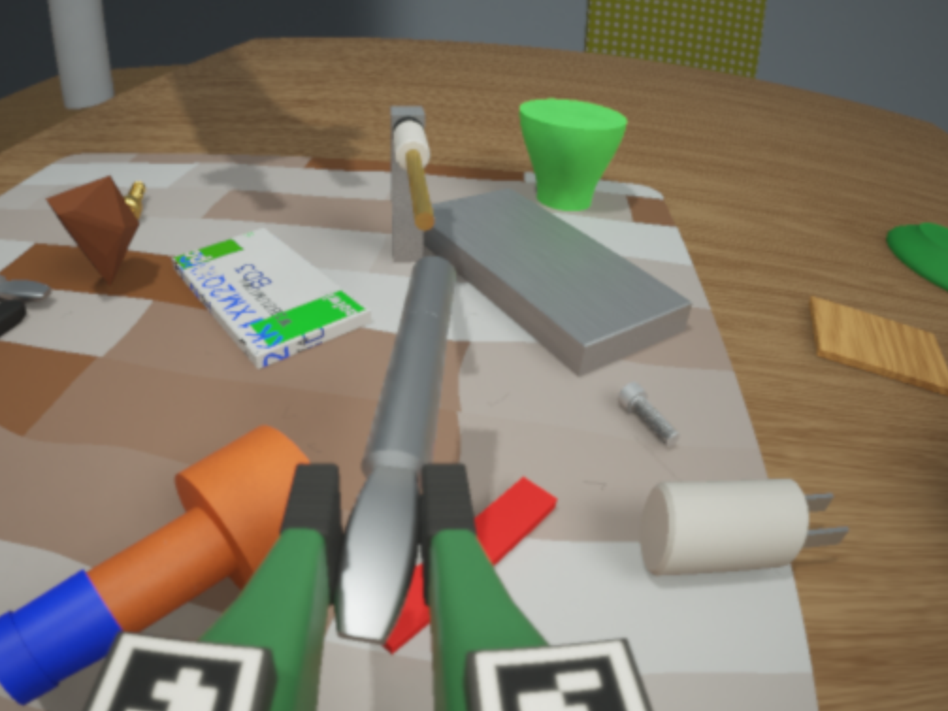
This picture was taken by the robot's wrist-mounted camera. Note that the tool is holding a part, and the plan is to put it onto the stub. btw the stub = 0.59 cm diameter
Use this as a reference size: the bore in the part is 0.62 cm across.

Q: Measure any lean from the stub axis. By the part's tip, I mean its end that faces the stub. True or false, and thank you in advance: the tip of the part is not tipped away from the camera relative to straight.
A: True

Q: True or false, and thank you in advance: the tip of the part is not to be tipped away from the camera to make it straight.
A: False

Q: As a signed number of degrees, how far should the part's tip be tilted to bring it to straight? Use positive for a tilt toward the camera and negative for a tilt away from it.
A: -5°

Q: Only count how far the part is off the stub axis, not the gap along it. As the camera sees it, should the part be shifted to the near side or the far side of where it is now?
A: the near side

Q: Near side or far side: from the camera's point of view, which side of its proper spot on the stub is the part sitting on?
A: Far side

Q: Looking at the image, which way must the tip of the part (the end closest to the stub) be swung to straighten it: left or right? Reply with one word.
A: left

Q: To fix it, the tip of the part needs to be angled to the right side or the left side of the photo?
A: It needs to be angled to the left side.
